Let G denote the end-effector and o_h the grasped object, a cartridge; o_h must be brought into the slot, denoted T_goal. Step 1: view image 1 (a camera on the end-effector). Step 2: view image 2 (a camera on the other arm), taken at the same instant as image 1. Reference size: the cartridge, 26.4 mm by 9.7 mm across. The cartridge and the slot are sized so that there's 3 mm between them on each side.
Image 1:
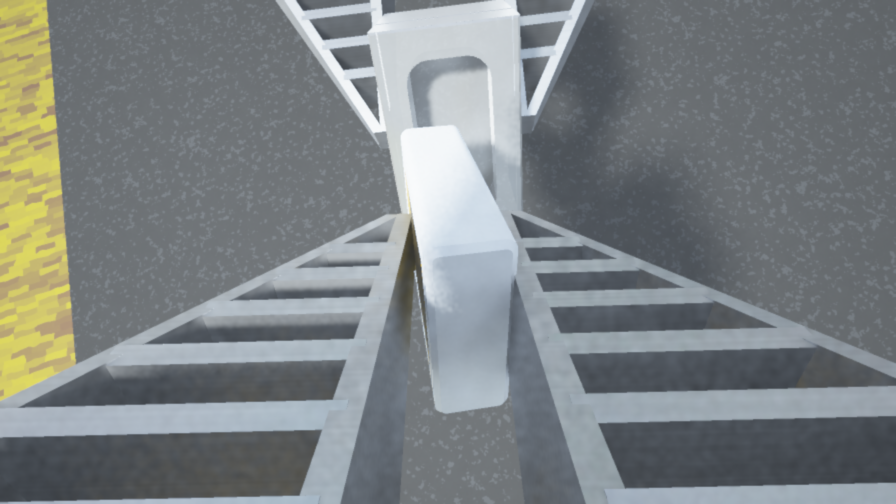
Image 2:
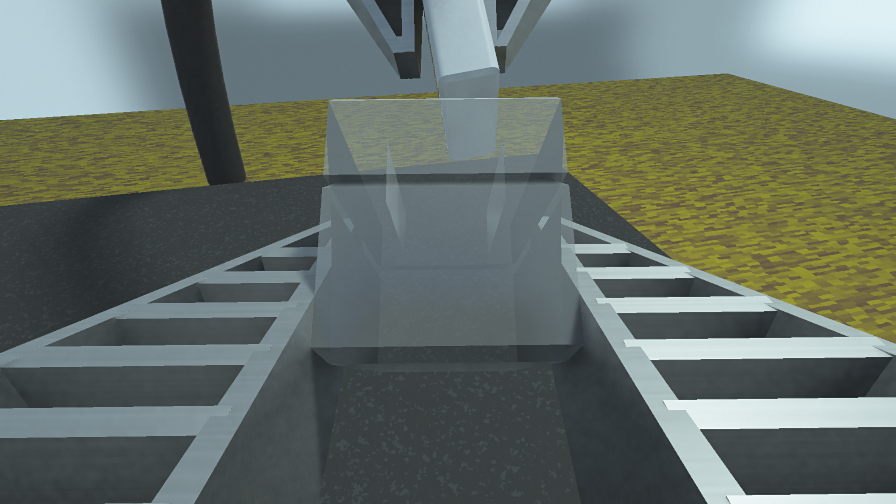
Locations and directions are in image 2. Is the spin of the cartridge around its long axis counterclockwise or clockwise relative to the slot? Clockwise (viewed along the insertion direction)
Clockwise

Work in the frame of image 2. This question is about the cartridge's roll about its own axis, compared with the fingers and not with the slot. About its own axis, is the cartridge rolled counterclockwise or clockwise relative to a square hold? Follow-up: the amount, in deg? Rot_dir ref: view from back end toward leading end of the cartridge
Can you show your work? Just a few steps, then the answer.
Across its leading end, its midline runs from (448, 128) to (494, 119)
Square in the fingers, that would run from (448, 128) to (494, 119)
So it's rolled about 0°
Final answer: 0°

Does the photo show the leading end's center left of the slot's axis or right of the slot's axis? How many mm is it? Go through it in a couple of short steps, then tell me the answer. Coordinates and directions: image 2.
Leading end at (471, 124), slot at (445, 178)
Gap along the axis ≈ 12.9 mm
Pushed straight in, it lands at (473, 190)
Its miss has a component of 27.4 px right
Scale that way ≈ 6.02 px/mm
Offset = 27.4 / 6.02 = 4.6 mm
Final answer: Right, 4.6 mm

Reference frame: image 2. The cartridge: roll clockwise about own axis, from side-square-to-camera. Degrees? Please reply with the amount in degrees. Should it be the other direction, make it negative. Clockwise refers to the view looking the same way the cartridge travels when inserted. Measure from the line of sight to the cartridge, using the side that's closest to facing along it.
-5

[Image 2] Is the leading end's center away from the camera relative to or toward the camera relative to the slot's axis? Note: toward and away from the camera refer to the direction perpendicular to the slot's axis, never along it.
Away

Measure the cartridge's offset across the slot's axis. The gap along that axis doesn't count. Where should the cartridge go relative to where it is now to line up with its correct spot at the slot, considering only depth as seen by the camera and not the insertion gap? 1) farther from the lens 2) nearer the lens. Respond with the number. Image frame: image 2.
2

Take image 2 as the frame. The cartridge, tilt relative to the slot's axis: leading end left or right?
Right

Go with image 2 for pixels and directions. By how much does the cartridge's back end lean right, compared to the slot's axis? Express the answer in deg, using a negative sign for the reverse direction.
-8

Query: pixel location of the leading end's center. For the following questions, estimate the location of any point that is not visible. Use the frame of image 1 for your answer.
(433, 197)

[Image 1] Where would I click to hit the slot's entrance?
(455, 144)

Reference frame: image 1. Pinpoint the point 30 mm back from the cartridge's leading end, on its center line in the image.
(462, 304)

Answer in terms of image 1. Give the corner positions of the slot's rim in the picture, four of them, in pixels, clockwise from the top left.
(403, 63), (490, 52), (498, 211), (427, 217)

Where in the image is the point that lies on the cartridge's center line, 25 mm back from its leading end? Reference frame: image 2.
(449, 14)

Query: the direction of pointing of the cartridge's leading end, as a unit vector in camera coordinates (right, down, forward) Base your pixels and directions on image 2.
[0.15, 0.94, -0.29]

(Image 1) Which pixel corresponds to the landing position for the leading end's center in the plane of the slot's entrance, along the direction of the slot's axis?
(434, 168)

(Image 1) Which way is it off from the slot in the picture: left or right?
Left

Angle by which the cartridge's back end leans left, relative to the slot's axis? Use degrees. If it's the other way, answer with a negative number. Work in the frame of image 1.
-8
